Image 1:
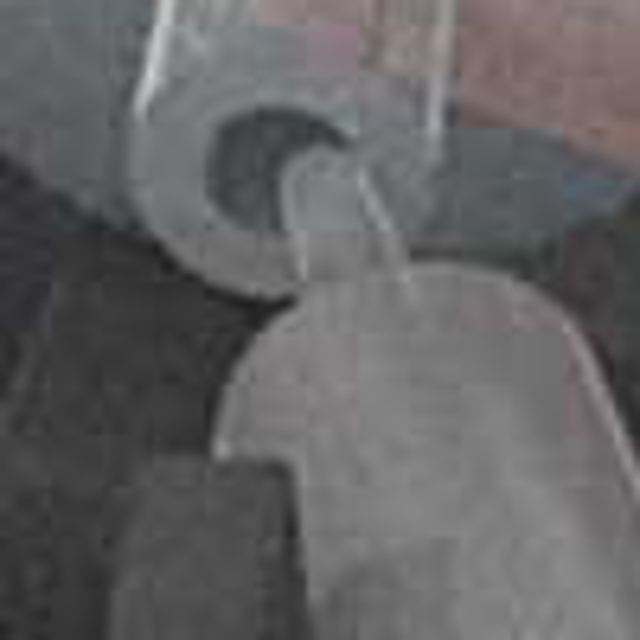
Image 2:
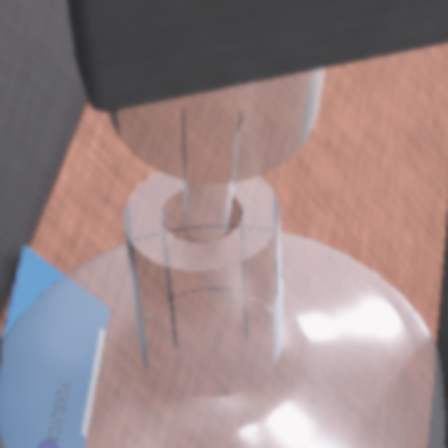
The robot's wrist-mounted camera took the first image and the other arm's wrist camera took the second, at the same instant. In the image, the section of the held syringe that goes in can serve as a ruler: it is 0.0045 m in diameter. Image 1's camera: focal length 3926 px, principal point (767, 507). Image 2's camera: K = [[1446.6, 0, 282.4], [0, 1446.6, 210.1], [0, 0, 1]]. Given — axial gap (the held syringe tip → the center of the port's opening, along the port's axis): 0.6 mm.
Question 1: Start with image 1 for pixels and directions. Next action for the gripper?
Swing the held syringe's tail end 15 degrees left and 4 degrees to the far side, pivoting on its leading end. Move the held syringe 0.002 m left. Then push it straight in.
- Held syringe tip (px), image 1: (321, 180)
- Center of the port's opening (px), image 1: (281, 172)
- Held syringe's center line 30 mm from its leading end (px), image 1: (472, 603)
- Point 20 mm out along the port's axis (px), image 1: (236, 453)
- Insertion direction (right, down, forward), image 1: [-0.01, -0.61, 0.79]
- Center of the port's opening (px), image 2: (201, 213)
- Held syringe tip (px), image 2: (206, 223)
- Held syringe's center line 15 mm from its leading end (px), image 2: (211, 120)
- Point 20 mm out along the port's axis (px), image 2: (188, 22)
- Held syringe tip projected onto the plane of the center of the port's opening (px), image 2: (206, 228)
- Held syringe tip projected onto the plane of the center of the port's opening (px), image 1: (323, 172)
